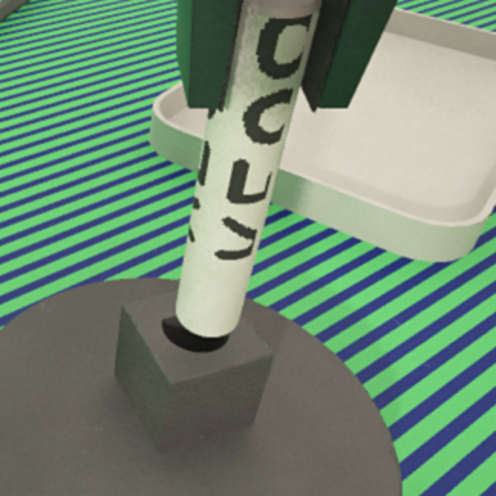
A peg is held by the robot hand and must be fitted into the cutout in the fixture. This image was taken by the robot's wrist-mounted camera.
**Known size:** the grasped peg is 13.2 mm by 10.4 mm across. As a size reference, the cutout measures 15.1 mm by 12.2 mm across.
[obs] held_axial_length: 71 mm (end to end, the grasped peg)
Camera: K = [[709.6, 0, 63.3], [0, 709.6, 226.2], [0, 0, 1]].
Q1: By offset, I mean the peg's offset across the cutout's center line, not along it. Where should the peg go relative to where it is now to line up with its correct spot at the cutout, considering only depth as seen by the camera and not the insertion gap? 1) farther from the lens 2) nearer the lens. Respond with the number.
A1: 1

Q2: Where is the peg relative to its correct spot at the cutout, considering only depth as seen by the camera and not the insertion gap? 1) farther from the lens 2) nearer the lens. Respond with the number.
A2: 2

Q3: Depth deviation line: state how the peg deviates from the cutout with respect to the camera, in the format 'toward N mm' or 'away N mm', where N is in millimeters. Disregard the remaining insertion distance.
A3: toward 3 mm

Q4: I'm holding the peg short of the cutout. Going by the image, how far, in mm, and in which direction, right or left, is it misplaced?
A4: 2 mm, right

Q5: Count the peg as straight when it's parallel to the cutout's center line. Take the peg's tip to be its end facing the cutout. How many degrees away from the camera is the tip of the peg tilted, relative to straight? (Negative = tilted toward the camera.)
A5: 6°

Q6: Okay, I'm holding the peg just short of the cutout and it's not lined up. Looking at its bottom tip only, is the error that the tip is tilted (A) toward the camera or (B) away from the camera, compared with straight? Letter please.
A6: B

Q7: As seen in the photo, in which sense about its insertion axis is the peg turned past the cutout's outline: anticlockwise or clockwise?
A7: clockwise

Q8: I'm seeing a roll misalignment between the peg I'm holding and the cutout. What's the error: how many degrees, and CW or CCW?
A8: 20° CW
